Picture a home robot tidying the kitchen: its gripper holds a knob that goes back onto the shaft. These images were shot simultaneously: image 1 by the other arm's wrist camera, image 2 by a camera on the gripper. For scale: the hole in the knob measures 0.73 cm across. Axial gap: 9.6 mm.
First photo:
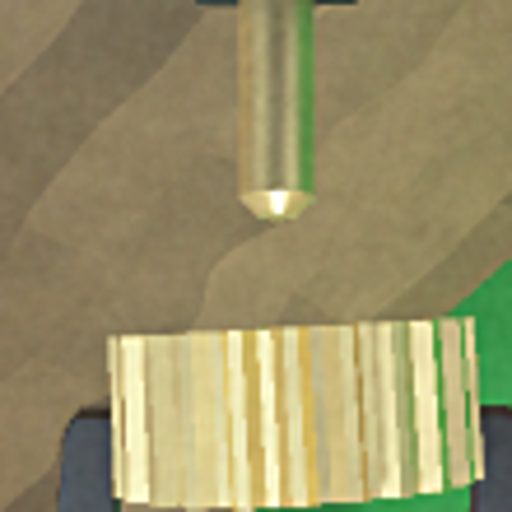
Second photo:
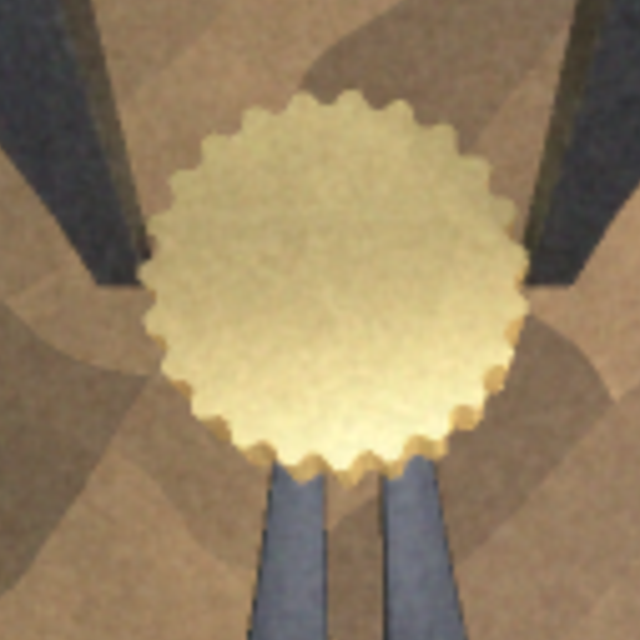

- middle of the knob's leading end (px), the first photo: [290, 327]
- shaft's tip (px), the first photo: [277, 216]
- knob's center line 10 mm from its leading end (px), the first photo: [296, 433]
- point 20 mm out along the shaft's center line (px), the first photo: [278, 434]
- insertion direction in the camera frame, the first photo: [0.00, -0.97, 0.24]
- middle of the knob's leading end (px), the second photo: [341, 312]
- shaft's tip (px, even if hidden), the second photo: [354, 377]
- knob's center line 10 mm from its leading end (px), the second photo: [336, 289]
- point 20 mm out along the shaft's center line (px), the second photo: [357, 369]
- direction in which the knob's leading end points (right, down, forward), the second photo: [0.02, 0.09, 1.00]
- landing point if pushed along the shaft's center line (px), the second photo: [341, 320]
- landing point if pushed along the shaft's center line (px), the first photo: [290, 229]

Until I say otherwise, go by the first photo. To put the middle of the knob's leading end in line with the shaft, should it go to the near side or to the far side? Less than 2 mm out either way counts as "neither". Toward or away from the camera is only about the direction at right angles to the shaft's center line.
near side

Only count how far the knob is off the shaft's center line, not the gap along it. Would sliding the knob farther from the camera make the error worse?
Yes

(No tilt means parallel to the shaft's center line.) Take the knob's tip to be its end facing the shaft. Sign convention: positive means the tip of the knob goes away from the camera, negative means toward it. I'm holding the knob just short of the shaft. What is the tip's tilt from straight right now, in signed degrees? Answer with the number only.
-8

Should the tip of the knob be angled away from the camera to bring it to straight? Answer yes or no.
yes

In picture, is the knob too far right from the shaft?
Yes

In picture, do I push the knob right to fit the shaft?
No

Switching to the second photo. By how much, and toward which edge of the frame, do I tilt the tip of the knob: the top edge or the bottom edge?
8° toward the top edge

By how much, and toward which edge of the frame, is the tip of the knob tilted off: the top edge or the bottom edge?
8° toward the bottom edge

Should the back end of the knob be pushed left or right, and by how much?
Right, 3°

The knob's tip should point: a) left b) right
a
